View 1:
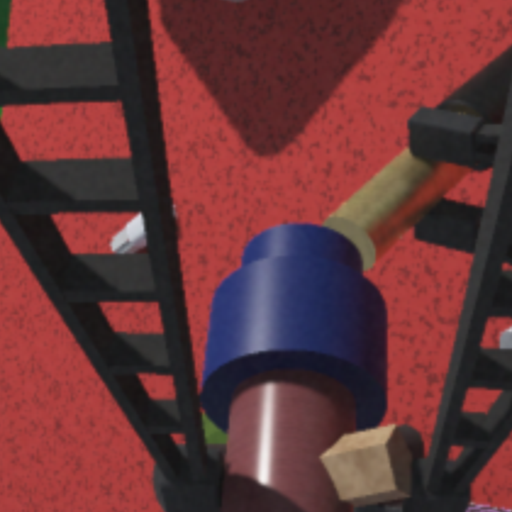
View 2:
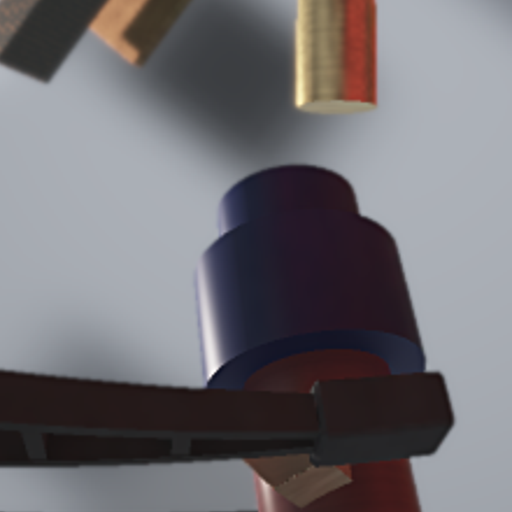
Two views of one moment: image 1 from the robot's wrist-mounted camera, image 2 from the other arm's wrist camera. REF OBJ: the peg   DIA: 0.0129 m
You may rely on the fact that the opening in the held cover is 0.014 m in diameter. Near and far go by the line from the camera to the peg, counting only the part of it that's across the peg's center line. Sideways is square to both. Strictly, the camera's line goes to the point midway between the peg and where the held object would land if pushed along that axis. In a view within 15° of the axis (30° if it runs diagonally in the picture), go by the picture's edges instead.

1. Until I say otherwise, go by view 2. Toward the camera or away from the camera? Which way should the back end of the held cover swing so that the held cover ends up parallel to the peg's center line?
away
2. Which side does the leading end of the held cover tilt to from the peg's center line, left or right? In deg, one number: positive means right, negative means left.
-9
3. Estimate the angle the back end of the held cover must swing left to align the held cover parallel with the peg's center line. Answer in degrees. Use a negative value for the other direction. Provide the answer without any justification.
+9
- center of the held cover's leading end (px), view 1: (302, 263)
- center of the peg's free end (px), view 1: (348, 244)
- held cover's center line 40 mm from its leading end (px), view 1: (290, 455)
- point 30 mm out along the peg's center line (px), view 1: (251, 336)
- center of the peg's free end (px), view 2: (337, 107)
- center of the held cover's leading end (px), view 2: (286, 207)
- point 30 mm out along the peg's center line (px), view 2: (337, 296)
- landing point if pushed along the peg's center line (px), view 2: (287, 105)
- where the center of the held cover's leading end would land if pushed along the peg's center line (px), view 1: (353, 215)
